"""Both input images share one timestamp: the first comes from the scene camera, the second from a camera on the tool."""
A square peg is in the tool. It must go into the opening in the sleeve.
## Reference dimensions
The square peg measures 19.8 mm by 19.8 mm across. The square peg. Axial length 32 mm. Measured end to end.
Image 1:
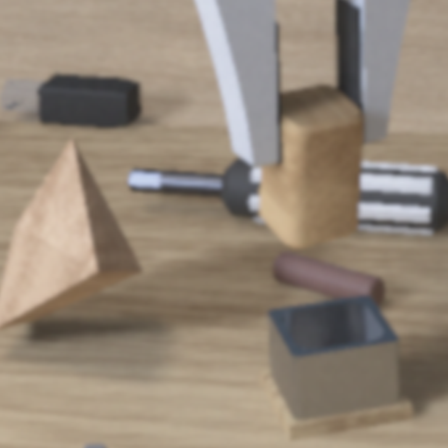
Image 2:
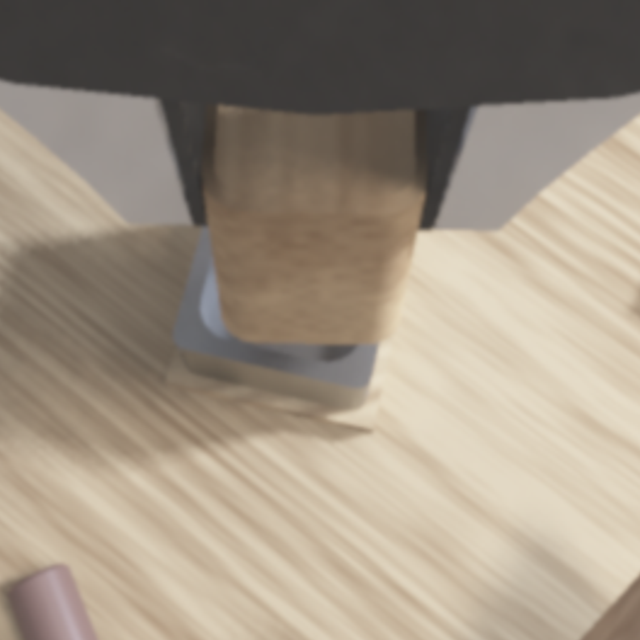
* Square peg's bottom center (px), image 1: (308, 224)
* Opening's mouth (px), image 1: (332, 325)
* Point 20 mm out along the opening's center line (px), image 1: (330, 248)
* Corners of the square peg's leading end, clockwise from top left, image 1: (260, 214), (323, 199), (357, 233), (292, 249)
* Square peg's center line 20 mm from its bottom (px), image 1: (311, 151)
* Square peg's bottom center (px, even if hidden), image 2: (312, 265)
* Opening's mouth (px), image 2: (292, 272)
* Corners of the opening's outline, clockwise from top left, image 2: (234, 179), (389, 214), (355, 369), (191, 332)
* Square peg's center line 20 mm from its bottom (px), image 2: (314, 177)
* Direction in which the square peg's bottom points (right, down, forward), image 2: [-0.03, 0.49, 0.87]
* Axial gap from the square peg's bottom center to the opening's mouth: 24.5 mm
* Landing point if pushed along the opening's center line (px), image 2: (310, 318)
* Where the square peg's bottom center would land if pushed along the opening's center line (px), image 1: (311, 317)
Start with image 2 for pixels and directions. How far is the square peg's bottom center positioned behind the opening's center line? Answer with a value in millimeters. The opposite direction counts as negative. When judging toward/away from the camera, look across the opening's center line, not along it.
-6.4
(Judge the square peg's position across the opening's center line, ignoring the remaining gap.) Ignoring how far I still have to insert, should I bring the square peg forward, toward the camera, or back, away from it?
I should bring it back.
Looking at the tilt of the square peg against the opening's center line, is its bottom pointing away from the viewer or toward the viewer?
Toward
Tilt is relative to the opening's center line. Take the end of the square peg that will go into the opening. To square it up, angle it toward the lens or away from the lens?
Away from the lens
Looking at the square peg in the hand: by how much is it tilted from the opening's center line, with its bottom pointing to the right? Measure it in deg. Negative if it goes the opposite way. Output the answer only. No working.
0
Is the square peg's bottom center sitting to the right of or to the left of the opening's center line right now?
Right
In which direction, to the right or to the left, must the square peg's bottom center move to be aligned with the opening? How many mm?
2.3 mm left
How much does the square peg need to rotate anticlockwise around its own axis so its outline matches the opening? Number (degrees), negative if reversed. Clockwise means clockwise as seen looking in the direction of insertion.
-12
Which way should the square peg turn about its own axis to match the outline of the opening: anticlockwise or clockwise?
Clockwise
